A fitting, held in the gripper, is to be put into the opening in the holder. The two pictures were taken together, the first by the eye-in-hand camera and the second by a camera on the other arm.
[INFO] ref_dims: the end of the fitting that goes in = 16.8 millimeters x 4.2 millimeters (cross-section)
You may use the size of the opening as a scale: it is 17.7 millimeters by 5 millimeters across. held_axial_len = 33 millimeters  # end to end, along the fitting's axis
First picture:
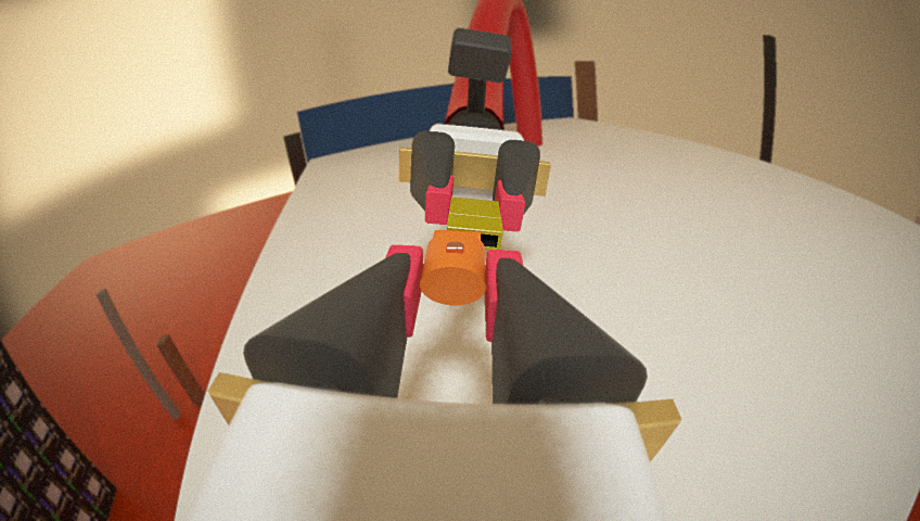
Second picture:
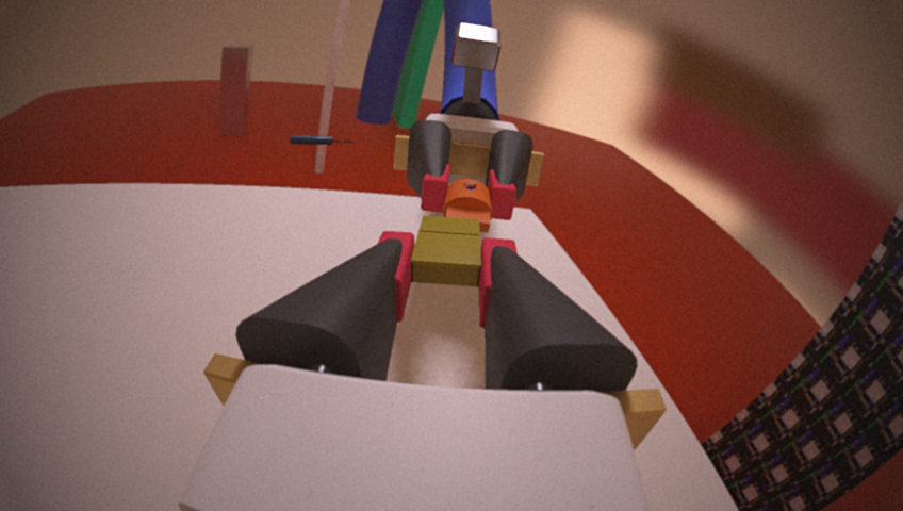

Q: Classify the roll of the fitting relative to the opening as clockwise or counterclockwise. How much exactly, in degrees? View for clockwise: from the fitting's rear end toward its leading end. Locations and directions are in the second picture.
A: 2.9° counterclockwise
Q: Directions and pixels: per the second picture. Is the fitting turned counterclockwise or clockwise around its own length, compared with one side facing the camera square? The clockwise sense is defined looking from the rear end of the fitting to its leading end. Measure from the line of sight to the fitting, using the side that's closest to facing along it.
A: Counterclockwise
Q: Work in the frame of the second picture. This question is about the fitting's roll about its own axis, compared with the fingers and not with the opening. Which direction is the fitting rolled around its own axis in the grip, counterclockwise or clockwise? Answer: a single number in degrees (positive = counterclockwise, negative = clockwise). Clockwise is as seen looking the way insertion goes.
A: 0.0
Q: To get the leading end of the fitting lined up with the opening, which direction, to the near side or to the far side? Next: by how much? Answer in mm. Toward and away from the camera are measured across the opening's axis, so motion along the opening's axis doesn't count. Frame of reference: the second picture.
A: 0.8 mm to the far side
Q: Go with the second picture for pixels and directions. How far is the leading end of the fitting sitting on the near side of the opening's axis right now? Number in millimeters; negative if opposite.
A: 0.8
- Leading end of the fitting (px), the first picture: (457, 235)
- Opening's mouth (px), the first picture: (474, 239)
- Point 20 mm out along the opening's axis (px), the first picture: (474, 267)
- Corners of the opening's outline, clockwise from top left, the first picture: (450, 230), (498, 235), (496, 247), (449, 242)
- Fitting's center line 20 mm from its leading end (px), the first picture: (454, 263)
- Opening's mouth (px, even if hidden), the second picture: (450, 226)
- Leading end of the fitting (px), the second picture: (467, 225)
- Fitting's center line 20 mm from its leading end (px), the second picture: (467, 204)
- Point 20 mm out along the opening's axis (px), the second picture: (452, 205)
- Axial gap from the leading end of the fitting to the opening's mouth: 0.1 mm
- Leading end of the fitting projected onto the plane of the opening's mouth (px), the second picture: (467, 225)
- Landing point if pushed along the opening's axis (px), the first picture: (457, 235)
